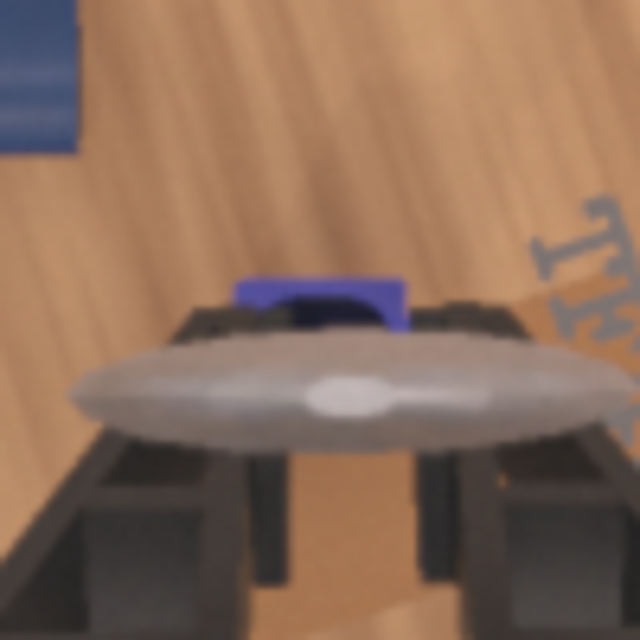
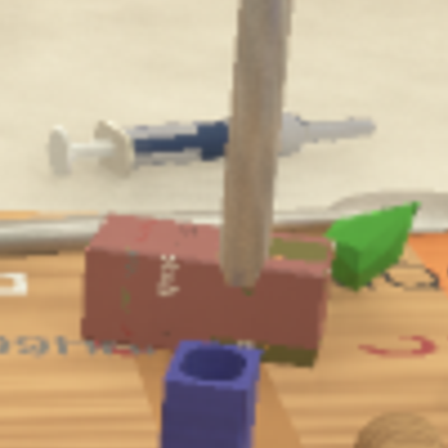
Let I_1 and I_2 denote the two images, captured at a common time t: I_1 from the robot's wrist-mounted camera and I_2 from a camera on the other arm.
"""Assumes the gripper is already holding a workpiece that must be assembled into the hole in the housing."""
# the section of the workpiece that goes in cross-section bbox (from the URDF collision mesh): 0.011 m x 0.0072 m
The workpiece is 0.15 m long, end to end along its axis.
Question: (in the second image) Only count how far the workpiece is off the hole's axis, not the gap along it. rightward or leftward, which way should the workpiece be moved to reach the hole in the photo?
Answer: leftward
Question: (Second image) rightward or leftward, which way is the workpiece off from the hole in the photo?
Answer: rightward
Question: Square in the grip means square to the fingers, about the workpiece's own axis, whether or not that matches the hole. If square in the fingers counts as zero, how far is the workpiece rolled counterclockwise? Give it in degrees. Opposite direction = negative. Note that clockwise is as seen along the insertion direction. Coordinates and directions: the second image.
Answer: 0
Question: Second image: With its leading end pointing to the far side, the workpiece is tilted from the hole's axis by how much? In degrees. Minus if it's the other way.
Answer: 0
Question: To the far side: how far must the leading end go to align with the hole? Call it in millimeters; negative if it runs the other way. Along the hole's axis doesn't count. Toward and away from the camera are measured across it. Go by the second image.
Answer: -2
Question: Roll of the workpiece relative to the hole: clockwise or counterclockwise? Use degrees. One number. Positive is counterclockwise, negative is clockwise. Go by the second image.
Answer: 0
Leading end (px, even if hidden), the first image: x=351, y=376
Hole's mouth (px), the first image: x=321, y=346
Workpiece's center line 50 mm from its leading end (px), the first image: x=351, y=379
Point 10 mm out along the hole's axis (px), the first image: x=320, y=345
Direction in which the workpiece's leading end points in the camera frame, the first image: [0.02, 0.10, 0.99]
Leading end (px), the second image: x=241, y=279
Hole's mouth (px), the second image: x=213, y=364
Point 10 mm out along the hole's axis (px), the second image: x=218, y=302
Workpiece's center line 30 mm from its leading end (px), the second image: x=259, y=83
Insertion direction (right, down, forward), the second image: [-0.06, 0.89, 0.45]
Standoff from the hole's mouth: 13 mm
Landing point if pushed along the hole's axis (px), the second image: x=234, y=359
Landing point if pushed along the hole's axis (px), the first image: x=351, y=375
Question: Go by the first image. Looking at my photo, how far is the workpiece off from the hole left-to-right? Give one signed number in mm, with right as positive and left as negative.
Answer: +3 mm
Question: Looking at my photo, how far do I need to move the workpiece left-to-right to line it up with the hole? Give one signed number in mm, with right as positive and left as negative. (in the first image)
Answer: -3 mm
